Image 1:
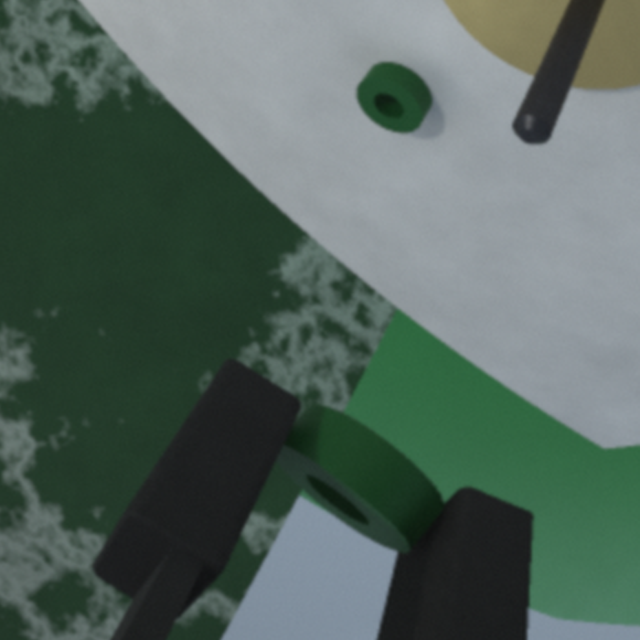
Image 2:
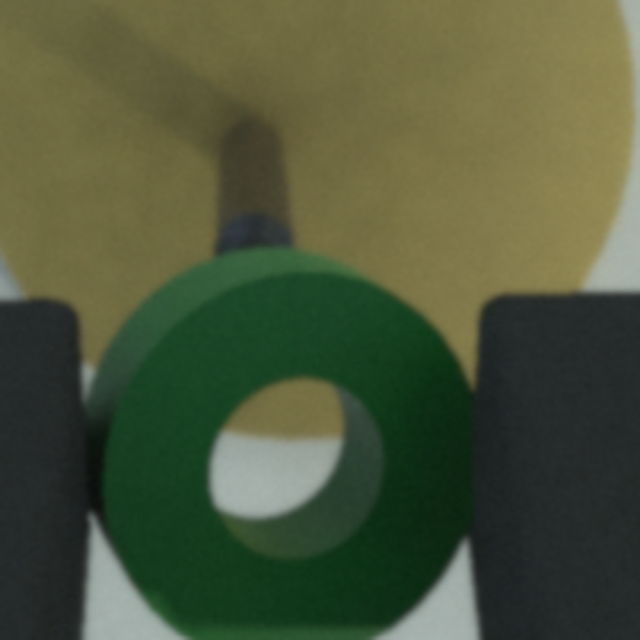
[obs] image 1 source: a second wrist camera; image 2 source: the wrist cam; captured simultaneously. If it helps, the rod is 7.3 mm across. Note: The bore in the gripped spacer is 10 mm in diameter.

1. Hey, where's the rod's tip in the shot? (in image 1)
(528, 136)

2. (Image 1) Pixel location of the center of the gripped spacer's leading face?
(374, 459)

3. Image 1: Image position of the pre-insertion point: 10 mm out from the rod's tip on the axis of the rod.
(511, 176)

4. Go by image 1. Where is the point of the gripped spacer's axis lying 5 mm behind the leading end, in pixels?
(351, 485)

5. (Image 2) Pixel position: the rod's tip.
(254, 258)

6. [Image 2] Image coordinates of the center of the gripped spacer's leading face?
(262, 432)

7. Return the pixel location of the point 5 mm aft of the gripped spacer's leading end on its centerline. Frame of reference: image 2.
(284, 455)

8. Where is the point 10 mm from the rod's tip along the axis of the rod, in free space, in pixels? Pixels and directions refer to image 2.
(255, 284)

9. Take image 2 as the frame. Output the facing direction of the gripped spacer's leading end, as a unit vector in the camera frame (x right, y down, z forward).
[-0.27, -0.02, 0.96]

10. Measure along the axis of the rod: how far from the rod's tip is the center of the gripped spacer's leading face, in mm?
63.2 mm

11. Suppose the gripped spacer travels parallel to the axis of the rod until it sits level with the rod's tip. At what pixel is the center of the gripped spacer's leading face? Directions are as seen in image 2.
(255, 220)

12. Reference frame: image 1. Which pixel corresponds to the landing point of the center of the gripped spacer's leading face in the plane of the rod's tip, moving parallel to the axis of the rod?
(520, 145)

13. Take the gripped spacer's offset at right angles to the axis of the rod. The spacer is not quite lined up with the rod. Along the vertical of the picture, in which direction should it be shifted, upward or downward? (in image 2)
Downward

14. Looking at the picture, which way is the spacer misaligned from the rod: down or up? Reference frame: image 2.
Up

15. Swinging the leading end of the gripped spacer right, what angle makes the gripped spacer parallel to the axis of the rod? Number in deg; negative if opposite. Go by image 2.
14

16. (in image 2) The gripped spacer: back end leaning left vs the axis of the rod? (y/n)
no

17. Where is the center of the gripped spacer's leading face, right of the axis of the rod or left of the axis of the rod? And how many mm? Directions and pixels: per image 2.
0.1 mm right
